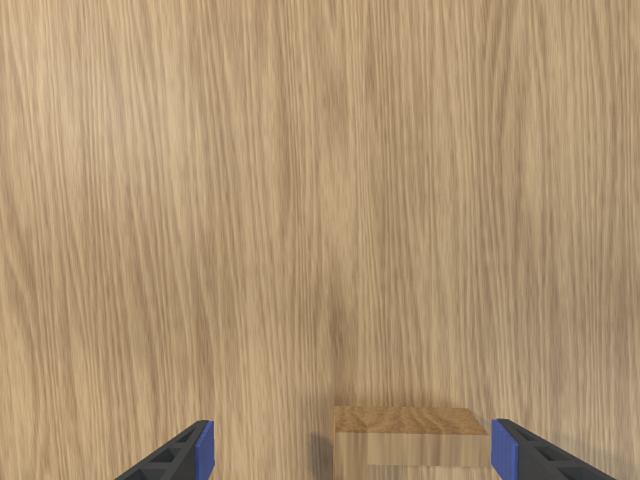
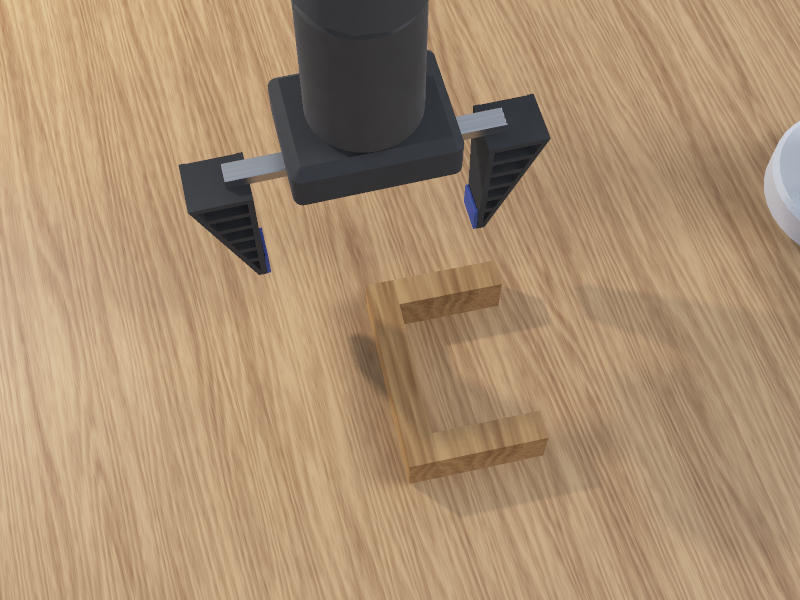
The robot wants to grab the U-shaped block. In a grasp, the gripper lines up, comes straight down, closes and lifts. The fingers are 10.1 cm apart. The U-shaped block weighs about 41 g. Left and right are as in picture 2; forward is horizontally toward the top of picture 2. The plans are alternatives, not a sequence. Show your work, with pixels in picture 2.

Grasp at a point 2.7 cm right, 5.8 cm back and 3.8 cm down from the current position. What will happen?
Open fingertips: (323, 398) and (520, 353)
Their height above the table: 1.2 cm
Way in: clear.
The fingers overlap it by 1.1 cm from their tips.
Width at the pads: 1.4 cm
Once gripped, the pads press on it head-on.
Weight: about 41 g
Center of mass: (435, 372), 1.7 cm horizontally from the middle of where it's gripped
The pads can hold that.
Answer: It's held firmly, and lifts cleanly.

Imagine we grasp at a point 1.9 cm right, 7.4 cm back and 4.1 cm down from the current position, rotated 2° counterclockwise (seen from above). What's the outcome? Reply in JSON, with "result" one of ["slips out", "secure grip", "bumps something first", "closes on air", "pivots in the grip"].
Open fingertips: (307, 433) and (504, 382)
Their height above the table: 0.9 cm
Way in: clear.
The fingers overlap it by 1.4 cm from their tips.
Width at the pads: 1.4 cm
Once gripped, the pads press on it head-on.
Weight: about 41 g
Center of mass: (435, 372), 2.2 cm horizontally from the middle of where it's gripped
The pads can hold that.
Answer: {"result": "secure grip"}

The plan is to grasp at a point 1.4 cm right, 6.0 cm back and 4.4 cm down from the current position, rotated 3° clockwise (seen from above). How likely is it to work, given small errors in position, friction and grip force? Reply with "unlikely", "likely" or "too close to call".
Open fingertips: (296, 402) and (495, 367)
Their height above the table: 0.6 cm
Way in: clear.
The fingers overlap it by 1.7 cm from their tips.
Width at the pads: 1.4 cm
Once gripped, the pads press on it head-on.
Weight: about 41 g
Center of mass: (435, 372), 1.7 cm horizontally from the middle of where it's gripped
The pads can hold that.
Answer: likely

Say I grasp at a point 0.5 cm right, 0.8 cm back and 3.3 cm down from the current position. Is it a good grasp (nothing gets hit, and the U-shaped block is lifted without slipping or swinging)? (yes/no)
Open fingertips: (282, 305) and (474, 263)
Their height above the table: 1.7 cm
Way in: a finger hits the U-shaped block at (478, 263).
Answer: no

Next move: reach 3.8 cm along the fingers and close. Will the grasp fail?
Open fingertips: (275, 295) and (464, 254)
Their height above the table: 1.1 cm
Way in: clear.
Between the pads: nothing. They close 0.3 cm to the side of it.
Answer: Yes.
